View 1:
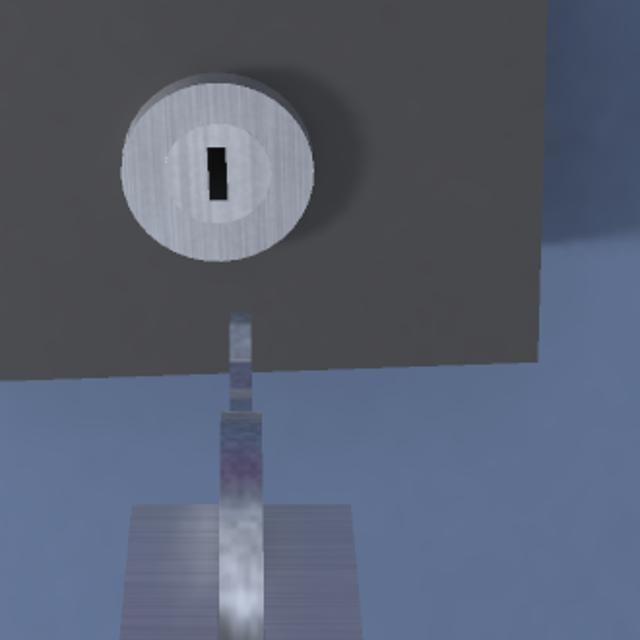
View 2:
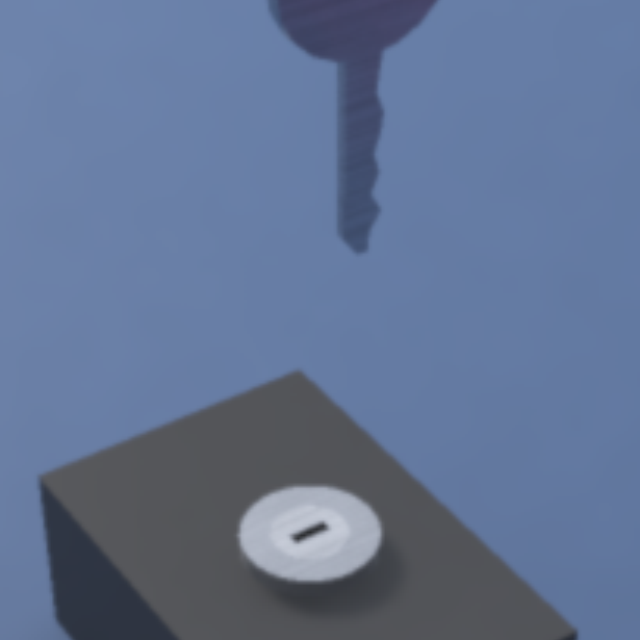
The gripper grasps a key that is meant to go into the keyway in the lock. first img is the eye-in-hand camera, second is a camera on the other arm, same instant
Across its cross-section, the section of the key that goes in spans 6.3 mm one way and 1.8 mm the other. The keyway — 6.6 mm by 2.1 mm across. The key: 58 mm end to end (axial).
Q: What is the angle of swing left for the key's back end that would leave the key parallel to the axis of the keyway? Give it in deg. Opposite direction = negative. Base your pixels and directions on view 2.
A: 0
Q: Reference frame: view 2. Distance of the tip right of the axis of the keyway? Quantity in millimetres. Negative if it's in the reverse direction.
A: +7.3
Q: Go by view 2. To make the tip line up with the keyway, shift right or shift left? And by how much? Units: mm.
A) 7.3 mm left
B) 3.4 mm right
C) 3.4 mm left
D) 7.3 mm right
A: A
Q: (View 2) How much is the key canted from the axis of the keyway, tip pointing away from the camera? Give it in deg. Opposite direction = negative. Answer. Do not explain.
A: 0
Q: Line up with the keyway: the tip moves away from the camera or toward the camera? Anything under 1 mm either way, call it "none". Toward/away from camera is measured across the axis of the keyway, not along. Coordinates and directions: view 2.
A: Toward
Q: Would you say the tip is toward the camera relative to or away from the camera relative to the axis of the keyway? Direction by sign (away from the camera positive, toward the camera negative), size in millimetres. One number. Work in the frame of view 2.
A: +1.4
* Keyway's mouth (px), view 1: [217, 174]
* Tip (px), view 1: [240, 322]
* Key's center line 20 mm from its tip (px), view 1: [240, 432]
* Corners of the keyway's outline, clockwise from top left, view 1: [206, 147], [225, 146], [228, 200], [209, 200]
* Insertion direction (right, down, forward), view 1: [0.00, -0.44, 0.90]
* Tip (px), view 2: [359, 249]
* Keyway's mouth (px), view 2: [310, 532]
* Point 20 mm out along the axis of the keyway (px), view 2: [309, 433]
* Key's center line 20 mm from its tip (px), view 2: [360, 125]
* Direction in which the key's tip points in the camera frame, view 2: [0.02, 0.73, 0.68]
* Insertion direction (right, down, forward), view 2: [0.02, 0.73, 0.68]
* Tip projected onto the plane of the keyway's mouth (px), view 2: [356, 526]
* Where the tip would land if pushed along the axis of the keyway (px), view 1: [240, 116]
